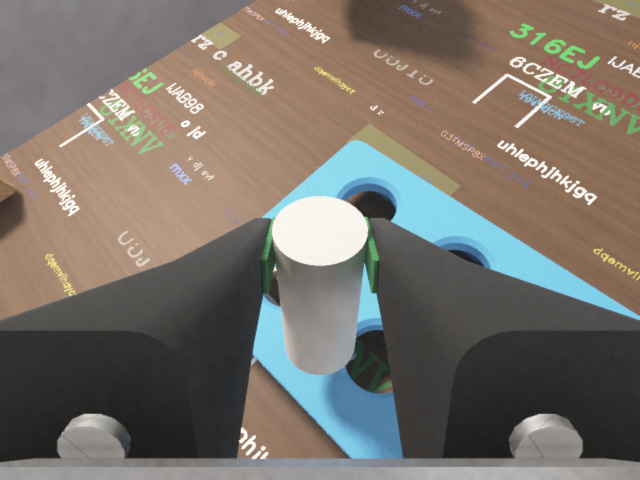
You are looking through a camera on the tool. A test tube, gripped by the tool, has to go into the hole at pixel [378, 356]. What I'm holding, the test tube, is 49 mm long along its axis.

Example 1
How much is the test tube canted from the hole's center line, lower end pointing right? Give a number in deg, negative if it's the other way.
-8
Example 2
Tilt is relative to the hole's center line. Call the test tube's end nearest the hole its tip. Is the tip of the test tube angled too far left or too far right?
Too far left
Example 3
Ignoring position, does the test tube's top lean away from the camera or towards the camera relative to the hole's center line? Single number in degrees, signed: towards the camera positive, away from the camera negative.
-11
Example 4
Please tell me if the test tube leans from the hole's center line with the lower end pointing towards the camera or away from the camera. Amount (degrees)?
Towards, 11°
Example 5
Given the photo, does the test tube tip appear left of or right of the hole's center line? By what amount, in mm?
Left, 16.9 mm
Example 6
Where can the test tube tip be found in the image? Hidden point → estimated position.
(320, 344)
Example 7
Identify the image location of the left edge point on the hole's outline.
(344, 362)
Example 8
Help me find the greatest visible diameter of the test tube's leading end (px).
62 px
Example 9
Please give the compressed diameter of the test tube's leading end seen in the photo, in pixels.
55 px
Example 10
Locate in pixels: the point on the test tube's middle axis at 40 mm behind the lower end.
(320, 255)
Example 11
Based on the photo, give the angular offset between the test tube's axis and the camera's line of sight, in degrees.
29°
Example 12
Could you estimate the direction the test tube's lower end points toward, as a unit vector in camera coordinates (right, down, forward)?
[0.00, 0.67, 0.74]
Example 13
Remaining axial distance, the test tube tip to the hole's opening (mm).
16.6 mm
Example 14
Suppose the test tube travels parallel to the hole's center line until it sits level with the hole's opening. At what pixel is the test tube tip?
(325, 359)
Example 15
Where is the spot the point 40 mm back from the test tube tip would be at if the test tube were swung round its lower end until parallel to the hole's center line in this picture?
(298, 287)
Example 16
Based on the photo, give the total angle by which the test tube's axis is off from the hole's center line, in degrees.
14°
